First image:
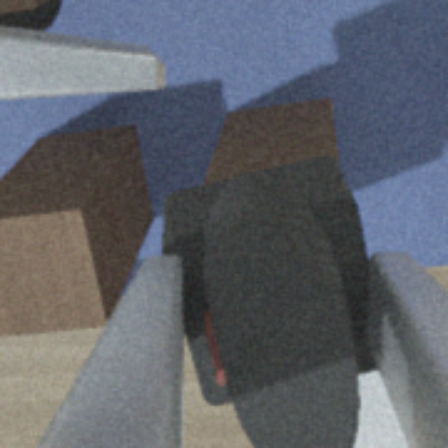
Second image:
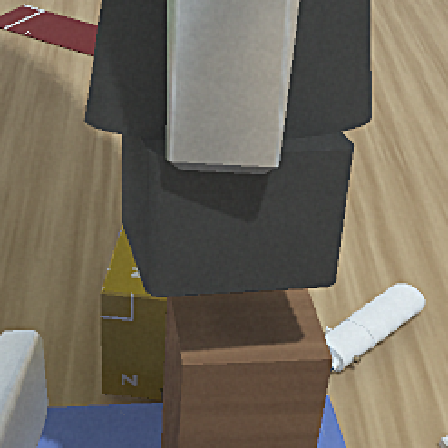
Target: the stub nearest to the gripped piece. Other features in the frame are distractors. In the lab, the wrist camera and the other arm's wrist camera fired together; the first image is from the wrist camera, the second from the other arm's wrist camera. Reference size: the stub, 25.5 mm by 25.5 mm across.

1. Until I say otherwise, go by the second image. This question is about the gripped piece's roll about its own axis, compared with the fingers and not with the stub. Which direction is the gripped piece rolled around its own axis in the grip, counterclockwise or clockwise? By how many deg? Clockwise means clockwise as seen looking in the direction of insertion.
13 deg counterclockwise
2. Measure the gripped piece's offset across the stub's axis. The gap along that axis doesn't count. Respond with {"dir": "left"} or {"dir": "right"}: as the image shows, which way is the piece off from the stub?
{"dir": "left"}
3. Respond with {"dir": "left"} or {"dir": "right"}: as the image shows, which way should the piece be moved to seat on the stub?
{"dir": "right"}
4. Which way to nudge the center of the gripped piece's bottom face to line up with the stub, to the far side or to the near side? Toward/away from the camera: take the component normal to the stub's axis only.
far side
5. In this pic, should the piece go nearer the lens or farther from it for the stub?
Farther
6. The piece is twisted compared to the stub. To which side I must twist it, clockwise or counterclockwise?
Clockwise
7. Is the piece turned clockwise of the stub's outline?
No.
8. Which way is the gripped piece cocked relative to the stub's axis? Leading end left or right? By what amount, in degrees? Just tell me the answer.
1 deg right
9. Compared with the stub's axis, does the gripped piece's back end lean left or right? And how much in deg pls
1 deg left
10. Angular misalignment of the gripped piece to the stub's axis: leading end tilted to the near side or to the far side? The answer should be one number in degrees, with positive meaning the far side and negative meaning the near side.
-7
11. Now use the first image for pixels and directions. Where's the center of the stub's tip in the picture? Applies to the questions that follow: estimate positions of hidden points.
(275,249)
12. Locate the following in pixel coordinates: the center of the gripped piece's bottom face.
(266,253)
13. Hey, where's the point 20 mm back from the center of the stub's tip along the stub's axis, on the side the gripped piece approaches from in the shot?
(270,293)
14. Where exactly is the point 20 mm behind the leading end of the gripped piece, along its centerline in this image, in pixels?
(276,300)
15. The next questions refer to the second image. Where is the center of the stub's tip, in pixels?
(246,316)
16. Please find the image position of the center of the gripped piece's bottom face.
(223,250)
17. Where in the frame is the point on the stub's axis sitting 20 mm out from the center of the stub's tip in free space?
(256,218)
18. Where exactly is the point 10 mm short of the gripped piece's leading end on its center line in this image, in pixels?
(226,193)
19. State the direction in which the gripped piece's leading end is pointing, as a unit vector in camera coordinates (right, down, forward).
[-0.05, 0.84, 0.54]
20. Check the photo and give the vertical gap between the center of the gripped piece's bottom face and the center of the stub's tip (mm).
14.1
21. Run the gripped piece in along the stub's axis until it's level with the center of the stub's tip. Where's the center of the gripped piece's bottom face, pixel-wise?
(217,318)
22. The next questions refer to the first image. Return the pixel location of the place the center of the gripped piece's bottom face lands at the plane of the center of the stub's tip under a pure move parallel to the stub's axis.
(270,224)
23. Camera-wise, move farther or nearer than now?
Farther
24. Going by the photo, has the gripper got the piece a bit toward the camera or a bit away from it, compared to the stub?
A bit toward the camera, 5.0 mm.
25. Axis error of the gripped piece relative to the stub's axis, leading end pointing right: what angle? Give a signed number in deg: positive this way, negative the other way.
-7
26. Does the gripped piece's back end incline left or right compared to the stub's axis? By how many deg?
7 deg right
